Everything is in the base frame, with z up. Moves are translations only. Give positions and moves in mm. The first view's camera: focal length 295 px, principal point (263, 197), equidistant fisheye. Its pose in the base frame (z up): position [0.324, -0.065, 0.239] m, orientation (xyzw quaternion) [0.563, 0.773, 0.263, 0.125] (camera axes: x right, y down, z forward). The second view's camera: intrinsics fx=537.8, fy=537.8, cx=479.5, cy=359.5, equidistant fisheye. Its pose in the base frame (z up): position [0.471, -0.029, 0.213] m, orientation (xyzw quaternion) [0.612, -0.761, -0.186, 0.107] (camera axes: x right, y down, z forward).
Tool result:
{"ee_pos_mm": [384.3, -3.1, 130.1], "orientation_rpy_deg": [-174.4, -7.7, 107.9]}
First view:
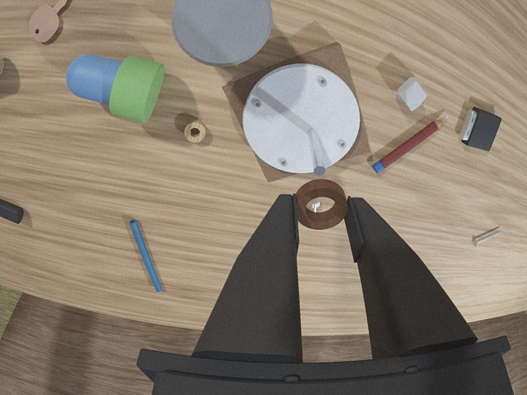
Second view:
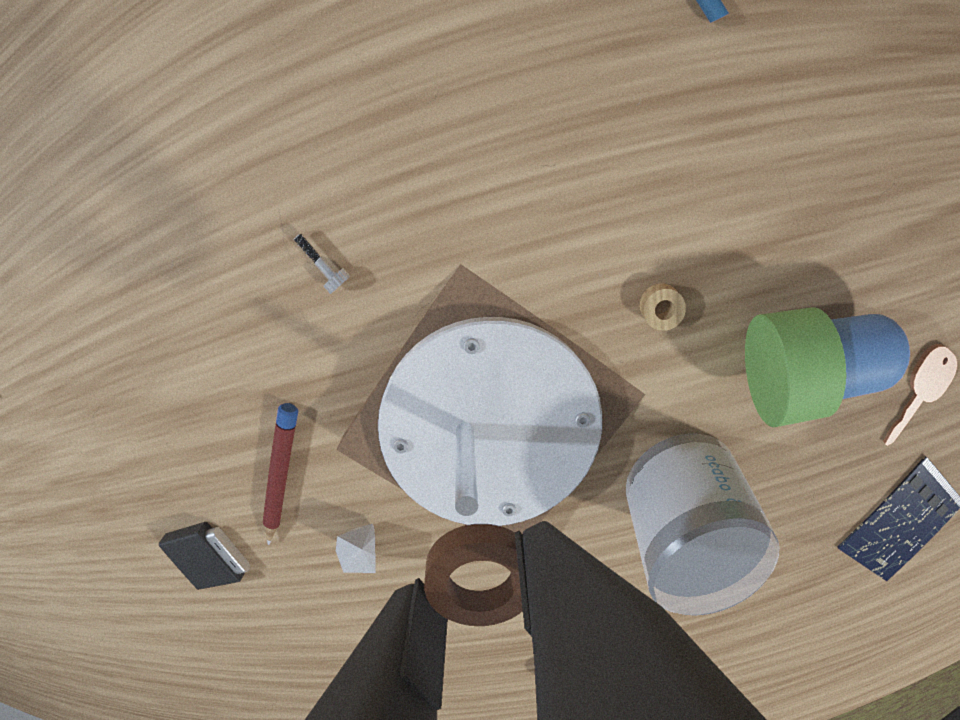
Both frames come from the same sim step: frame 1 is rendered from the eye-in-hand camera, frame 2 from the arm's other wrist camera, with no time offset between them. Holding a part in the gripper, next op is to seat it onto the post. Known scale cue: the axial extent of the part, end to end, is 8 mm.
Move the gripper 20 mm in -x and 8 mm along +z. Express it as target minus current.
[-20.0, 0.0, 8.0]

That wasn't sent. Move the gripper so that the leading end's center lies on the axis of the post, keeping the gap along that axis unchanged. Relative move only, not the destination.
[-0.1, 2.7, 0.4]
